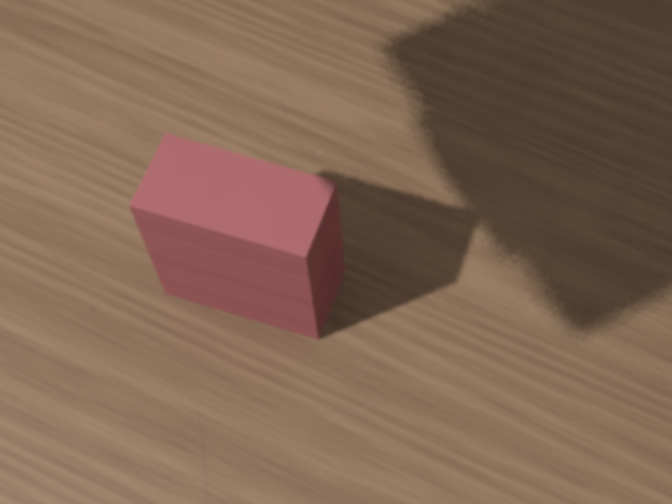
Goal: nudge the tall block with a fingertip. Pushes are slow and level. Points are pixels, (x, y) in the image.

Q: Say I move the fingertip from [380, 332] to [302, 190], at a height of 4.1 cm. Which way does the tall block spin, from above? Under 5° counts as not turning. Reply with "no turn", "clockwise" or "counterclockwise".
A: counterclockwise
